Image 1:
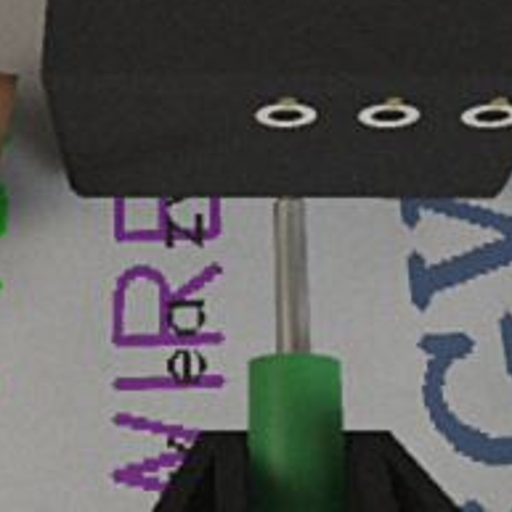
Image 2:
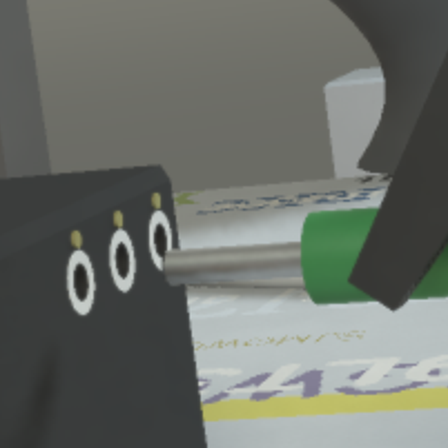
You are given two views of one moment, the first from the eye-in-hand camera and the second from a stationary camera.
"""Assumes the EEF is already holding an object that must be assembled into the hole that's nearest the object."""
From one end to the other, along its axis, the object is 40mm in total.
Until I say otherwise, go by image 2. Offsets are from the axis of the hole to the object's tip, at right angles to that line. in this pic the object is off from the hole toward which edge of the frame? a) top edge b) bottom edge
a
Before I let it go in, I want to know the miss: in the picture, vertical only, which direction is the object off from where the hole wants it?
Up
